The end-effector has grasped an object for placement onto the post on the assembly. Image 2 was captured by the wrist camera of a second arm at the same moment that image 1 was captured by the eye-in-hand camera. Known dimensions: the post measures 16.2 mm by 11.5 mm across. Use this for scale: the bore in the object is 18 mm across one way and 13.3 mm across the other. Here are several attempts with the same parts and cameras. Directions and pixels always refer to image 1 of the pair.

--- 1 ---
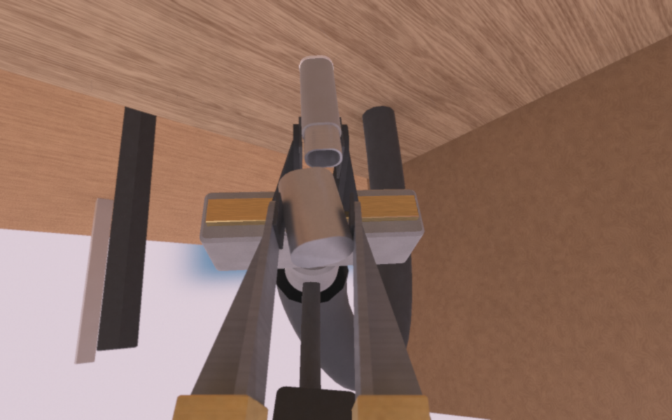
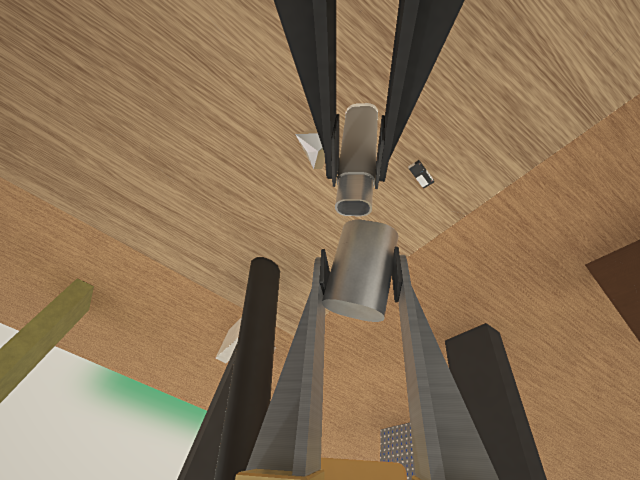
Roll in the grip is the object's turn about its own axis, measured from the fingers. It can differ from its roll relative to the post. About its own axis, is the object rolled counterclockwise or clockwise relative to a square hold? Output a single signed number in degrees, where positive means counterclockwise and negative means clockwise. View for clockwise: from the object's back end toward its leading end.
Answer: 0
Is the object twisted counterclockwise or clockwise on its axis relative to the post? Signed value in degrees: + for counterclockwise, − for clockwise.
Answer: 0
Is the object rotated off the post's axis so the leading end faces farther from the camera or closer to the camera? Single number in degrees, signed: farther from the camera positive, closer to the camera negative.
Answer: +3
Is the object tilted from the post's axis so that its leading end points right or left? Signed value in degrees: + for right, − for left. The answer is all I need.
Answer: -9
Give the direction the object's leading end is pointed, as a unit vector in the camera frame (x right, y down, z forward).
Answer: [-0.23, -0.76, 0.60]

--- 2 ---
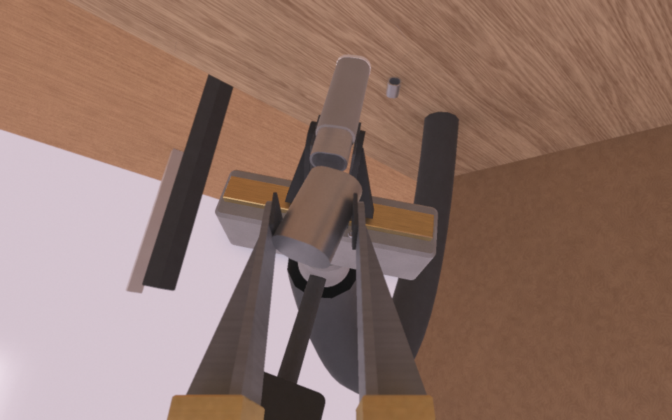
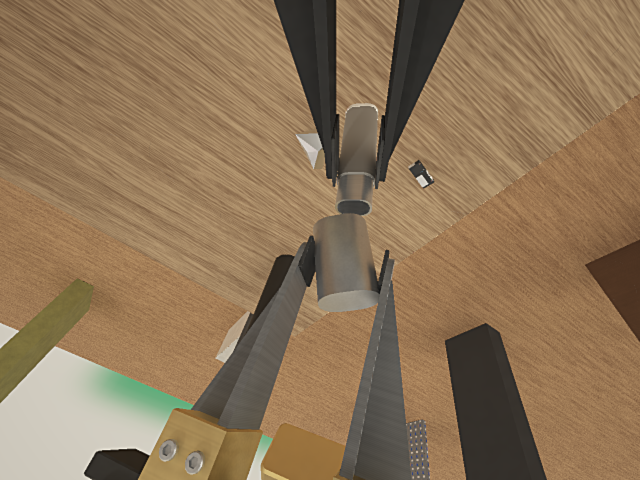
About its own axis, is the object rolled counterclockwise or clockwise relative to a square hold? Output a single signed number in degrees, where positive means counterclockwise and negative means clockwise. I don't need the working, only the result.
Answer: +3
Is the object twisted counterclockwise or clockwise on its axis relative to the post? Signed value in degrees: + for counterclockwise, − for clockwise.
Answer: +3
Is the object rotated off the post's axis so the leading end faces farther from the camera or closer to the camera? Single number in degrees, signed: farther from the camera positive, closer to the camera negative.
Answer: -2
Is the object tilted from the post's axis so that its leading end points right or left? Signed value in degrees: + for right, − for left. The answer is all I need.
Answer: +11
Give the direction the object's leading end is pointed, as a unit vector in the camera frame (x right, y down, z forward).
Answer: [0.37, -0.77, 0.52]

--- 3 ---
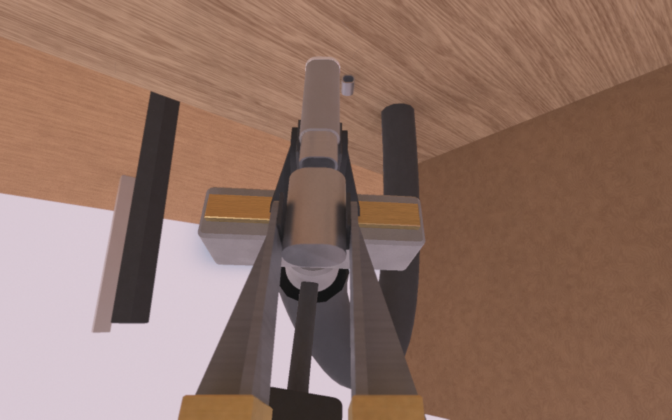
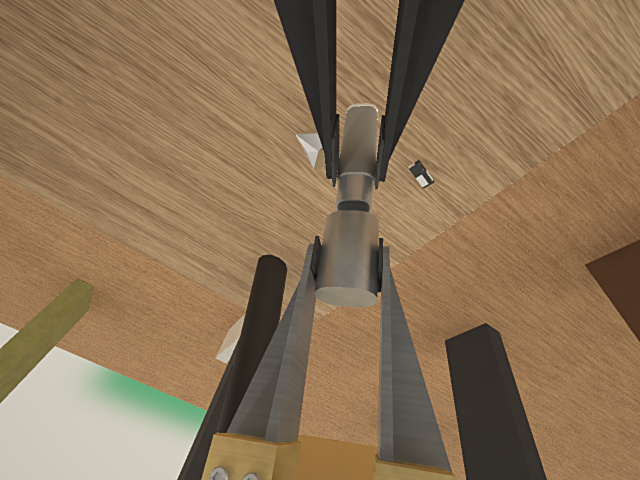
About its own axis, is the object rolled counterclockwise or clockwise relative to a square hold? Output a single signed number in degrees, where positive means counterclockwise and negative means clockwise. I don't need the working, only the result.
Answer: 0
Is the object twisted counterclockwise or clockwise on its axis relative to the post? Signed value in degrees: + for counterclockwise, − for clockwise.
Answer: 0
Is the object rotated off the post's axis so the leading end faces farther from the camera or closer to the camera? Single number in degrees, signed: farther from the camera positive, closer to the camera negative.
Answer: 0
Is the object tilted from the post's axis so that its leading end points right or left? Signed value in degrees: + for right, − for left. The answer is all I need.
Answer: 0
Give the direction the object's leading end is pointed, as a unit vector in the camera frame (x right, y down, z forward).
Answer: [0.00, -0.82, 0.57]

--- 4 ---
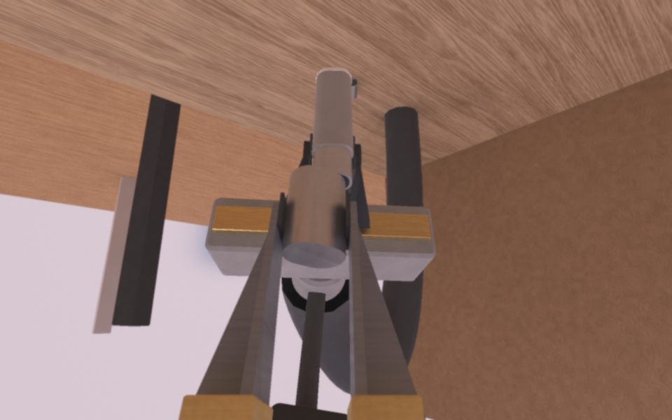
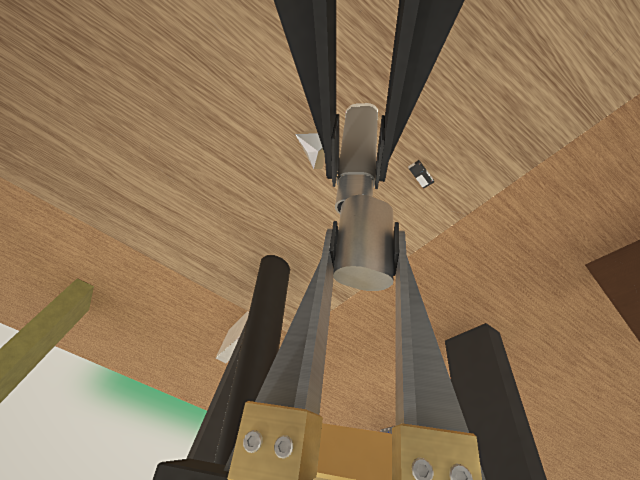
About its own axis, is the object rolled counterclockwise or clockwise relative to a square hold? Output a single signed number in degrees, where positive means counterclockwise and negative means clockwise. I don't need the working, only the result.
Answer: -29
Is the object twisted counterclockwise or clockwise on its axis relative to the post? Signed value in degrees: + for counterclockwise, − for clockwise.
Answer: -29
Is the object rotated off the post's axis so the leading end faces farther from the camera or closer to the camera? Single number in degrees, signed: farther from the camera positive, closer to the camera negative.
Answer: 0
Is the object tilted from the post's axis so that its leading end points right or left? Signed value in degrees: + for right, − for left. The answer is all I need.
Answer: 0
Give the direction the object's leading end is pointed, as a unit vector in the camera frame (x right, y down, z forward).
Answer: [0.00, -0.82, 0.57]

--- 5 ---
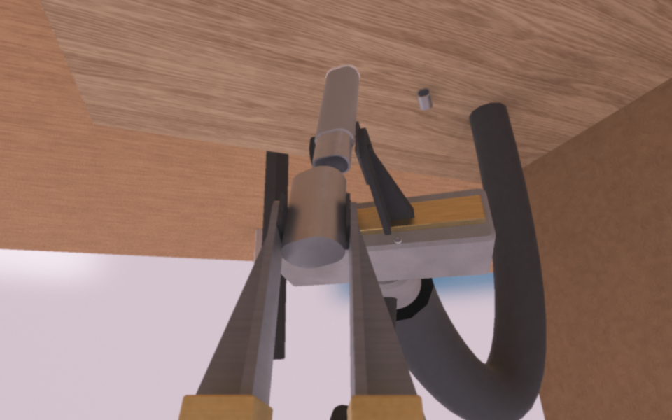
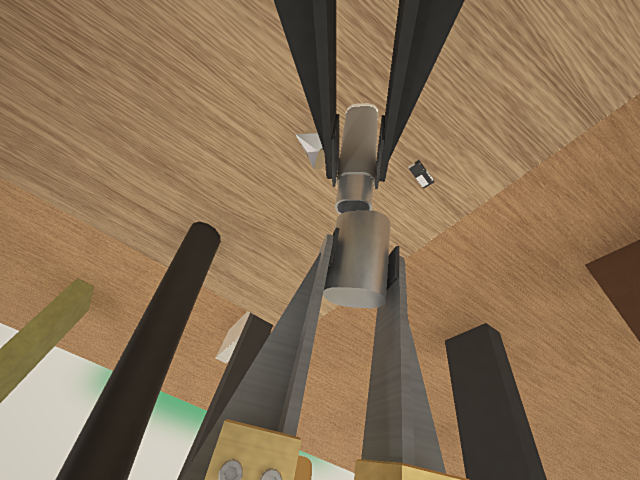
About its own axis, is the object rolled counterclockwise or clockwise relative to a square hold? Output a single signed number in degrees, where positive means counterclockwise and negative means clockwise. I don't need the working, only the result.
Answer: +30
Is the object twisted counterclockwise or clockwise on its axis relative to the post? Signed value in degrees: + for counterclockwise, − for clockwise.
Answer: +9
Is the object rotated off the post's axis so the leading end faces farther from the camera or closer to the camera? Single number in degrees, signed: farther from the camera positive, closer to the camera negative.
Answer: +1
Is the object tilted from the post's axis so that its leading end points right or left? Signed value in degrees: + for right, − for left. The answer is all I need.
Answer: -3
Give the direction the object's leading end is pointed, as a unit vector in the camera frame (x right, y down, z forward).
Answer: [0.03, -0.77, 0.64]

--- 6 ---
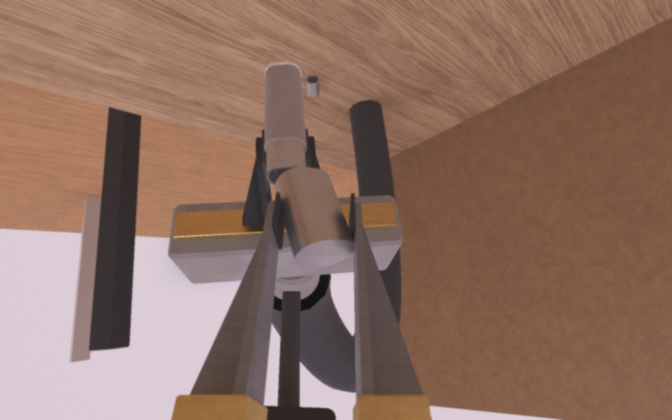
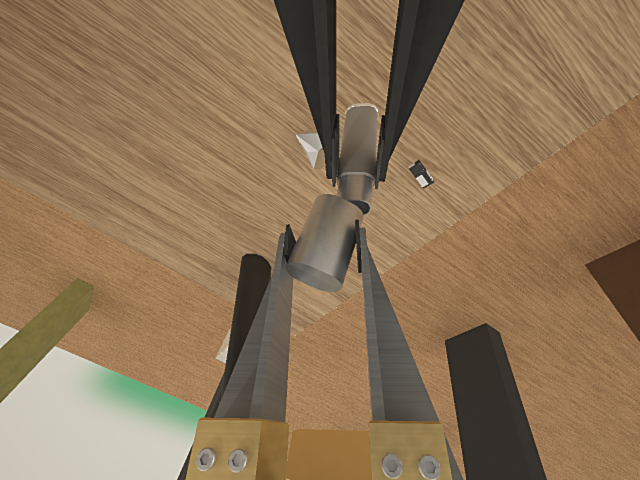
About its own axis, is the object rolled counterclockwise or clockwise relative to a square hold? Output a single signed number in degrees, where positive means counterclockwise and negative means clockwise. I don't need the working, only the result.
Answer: -29
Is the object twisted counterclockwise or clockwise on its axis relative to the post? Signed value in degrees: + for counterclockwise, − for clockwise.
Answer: -29
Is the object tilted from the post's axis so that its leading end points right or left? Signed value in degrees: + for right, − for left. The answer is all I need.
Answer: -11
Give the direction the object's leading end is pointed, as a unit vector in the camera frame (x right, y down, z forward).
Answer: [-0.30, -0.79, 0.53]
